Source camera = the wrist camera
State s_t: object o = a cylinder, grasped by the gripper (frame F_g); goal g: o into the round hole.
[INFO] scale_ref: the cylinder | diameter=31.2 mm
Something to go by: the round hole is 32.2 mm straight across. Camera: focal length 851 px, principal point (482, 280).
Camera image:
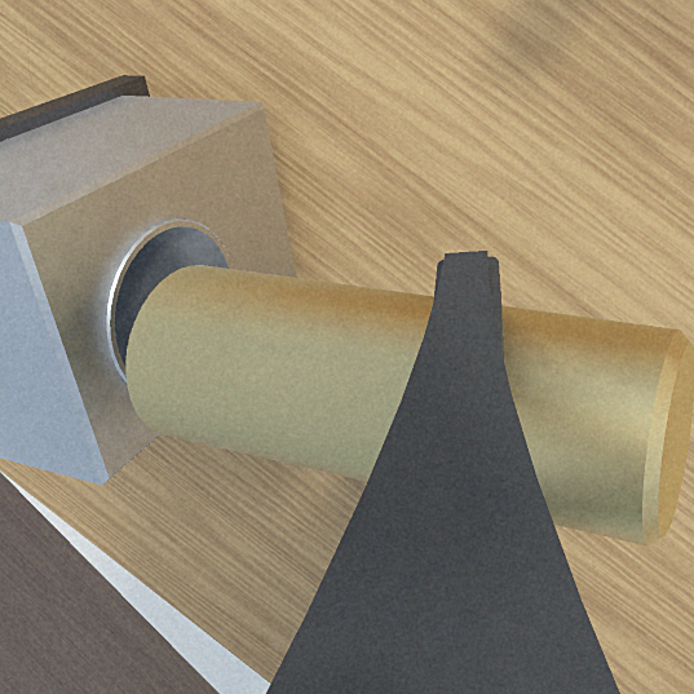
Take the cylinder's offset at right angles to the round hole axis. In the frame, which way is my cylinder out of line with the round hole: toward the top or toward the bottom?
bottom

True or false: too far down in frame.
True

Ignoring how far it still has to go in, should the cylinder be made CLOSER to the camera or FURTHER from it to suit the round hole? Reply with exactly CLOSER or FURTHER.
FURTHER

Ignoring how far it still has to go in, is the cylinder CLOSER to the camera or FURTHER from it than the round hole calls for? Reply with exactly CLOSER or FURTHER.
CLOSER
